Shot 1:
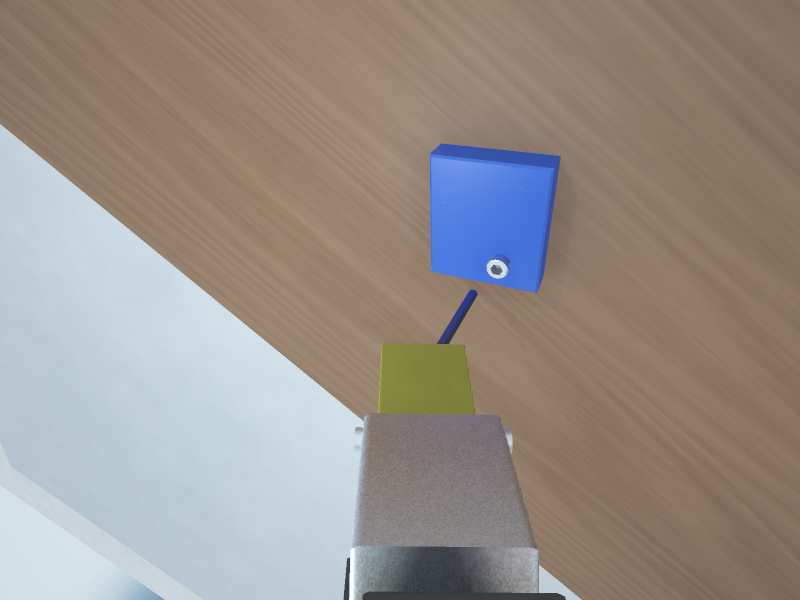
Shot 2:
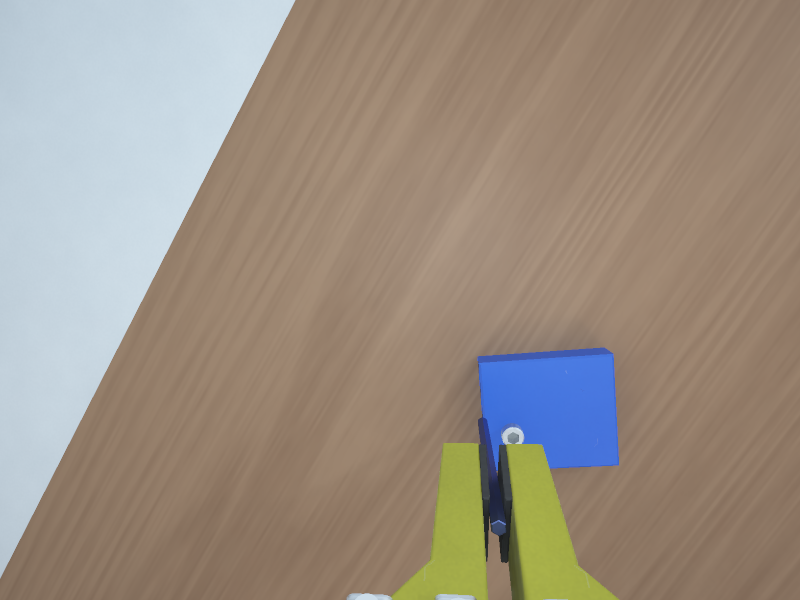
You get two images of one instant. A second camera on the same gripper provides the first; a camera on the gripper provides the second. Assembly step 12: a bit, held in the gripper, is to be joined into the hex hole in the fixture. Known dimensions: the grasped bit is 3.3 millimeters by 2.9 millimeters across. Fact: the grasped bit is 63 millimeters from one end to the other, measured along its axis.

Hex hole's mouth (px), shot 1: (496, 270)
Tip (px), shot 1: (473, 292)
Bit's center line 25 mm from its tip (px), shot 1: (445, 338)
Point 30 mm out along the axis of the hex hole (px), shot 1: (466, 325)
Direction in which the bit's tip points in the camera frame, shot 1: [0.43, -0.55, 0.72]
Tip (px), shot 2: (482, 421)
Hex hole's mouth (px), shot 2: (513, 438)
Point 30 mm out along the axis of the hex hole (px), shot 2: (526, 482)
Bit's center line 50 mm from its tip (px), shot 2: (493, 496)
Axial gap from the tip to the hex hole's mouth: 1.9 mm
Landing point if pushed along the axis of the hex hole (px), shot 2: (482, 419)
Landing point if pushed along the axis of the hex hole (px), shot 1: (475, 289)

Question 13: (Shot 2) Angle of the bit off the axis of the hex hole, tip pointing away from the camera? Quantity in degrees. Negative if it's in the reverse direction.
1.3

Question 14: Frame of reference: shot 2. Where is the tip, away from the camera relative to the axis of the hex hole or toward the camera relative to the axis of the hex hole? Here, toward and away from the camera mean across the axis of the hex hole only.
Toward
